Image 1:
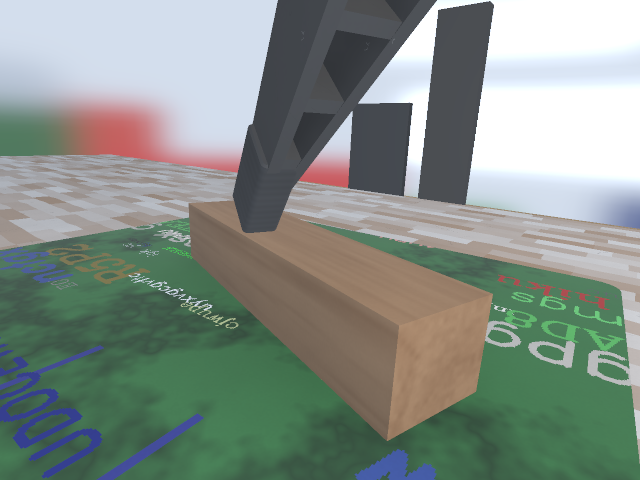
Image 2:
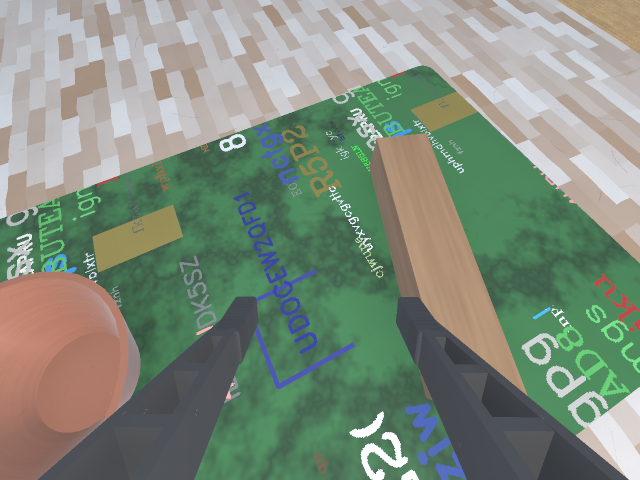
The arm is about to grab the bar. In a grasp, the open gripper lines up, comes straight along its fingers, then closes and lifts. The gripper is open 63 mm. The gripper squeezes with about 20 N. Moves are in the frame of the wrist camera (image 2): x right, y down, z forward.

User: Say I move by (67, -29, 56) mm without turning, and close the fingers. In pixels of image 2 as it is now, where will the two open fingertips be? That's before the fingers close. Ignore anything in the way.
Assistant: (376, 243) and (469, 243)

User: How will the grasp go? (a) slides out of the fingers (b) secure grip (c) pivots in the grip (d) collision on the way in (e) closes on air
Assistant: b

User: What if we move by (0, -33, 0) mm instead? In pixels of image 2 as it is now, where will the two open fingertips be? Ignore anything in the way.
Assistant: (257, 238) and (396, 238)

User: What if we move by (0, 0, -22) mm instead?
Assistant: (243, 326) and (414, 327)

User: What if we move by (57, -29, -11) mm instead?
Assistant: (390, 248) and (546, 248)

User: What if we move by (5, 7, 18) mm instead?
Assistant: (276, 313) and (396, 313)
